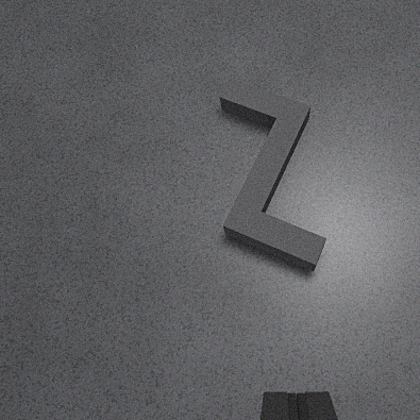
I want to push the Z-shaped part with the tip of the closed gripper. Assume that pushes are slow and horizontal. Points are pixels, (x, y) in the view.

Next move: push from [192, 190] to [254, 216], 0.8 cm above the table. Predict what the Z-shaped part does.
It slides, and turns counterclockwise by about 20° (seen from above).
